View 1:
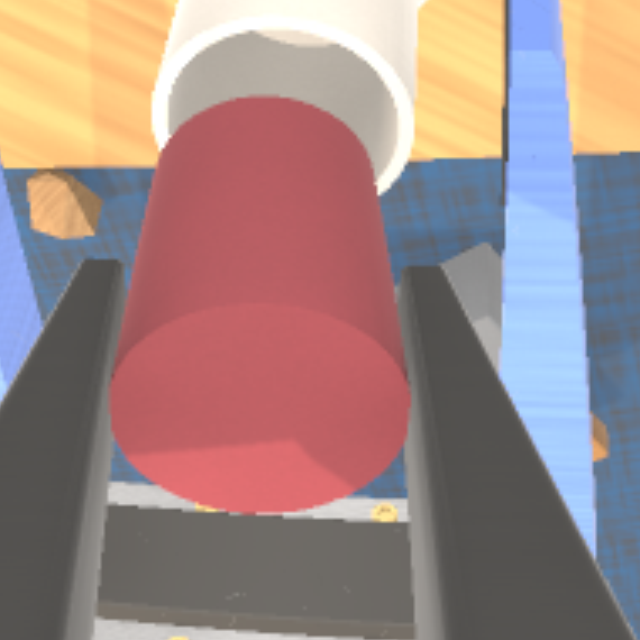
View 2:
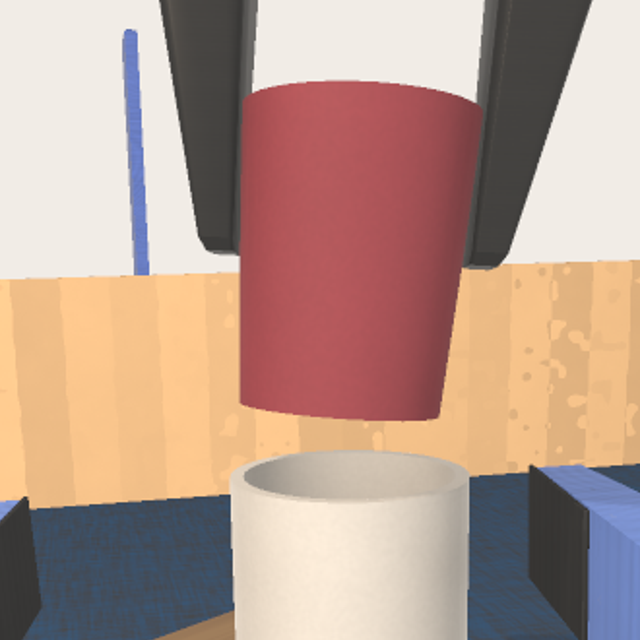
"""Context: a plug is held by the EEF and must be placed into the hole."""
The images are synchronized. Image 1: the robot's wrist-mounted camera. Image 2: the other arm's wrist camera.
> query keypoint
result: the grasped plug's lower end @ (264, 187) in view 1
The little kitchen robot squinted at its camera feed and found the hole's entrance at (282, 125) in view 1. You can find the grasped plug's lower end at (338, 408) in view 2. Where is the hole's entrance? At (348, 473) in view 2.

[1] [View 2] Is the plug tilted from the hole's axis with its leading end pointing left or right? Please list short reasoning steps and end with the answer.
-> Leading end at (338, 408)
30 mm back along its center line: (356, 174)
If it were straight, that would be at (335, 172)
The difference has a component of 20.7 px right
At about 7.93 px/mm, that's 20.7 / 7.93 = 2.6 mm
Its tail end leans asin(2.6 / 30) = 5° that way, so its leading end points left
So: left
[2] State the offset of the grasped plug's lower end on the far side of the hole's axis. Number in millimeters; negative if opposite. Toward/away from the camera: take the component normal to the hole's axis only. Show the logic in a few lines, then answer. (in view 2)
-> View 2: leading end at (338, 408), hole at (348, 473)
View 1: leading end at (264, 187), hole at (282, 125)
Let g be the gap along the axis, d the offset away from view 2's camera, and s the offset to the right in view 2
s ≈ -1.2 mm
In view 2 it looks 8.6 mm out along the axis: 0.98 g + 0.22 d = 8.6
In view 1 it looks 7.6 mm out along the axis: 0.62 g - 0.78 d - 0.08 s = 7.6
Solving: g = 9.3 mm, d = -2.2 mm
So: -2.2
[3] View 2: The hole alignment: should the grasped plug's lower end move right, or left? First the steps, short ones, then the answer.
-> Leading end at (338, 408), hole at (348, 473)
Gap along the axis ≈ 9.3 mm
Pushed straight in, it lands at (339, 477)
Its miss has a component of 9.0 px left
Scale that way ≈ 7.41 px/mm
Offset = 9.0 / 7.41 = 1.2 mm
So: right
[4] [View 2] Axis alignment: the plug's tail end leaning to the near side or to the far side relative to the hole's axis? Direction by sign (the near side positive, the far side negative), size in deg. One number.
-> -3
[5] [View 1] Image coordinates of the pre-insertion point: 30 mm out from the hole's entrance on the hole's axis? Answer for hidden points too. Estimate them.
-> (256, 296)
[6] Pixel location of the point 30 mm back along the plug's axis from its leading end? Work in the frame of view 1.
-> (260, 362)
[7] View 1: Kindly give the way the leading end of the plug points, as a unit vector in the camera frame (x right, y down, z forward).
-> [0.00, -0.50, 0.87]
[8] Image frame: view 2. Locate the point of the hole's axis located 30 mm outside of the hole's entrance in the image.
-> (346, 248)
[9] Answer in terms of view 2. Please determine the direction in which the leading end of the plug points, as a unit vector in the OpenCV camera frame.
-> [-0.06, 0.99, 0.15]
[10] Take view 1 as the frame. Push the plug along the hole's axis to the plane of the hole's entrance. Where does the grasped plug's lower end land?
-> (272, 139)
